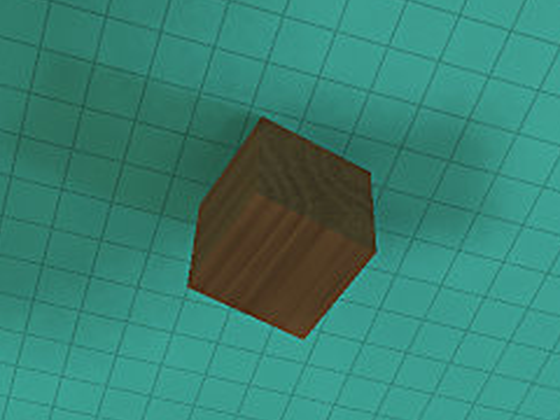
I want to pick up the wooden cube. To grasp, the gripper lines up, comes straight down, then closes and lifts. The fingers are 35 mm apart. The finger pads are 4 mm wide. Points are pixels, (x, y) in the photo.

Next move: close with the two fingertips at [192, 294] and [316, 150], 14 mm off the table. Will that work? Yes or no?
Yes
